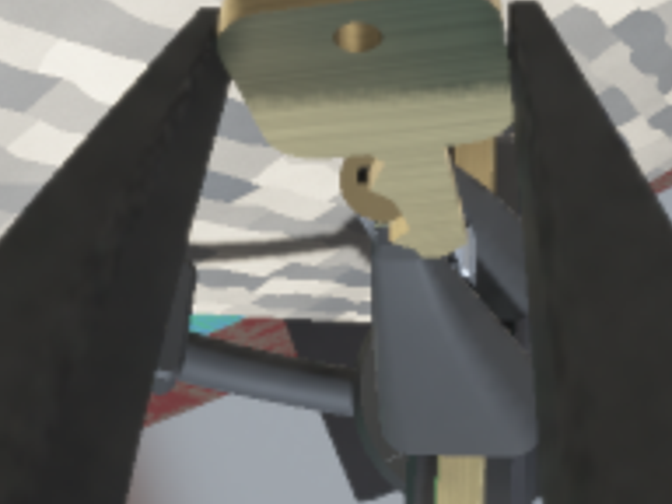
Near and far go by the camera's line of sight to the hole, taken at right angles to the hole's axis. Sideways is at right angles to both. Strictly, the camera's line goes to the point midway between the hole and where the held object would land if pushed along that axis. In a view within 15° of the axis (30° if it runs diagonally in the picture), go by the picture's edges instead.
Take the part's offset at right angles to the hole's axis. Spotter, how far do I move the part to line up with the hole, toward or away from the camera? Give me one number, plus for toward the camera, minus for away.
-18 mm
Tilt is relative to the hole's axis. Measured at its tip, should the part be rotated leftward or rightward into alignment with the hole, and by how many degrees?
Rightward, 2°
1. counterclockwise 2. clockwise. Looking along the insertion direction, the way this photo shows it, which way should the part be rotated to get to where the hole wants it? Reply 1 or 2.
2
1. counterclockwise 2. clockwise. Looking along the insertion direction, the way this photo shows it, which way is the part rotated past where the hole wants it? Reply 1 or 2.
1
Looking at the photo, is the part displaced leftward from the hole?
No
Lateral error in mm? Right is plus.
1 mm
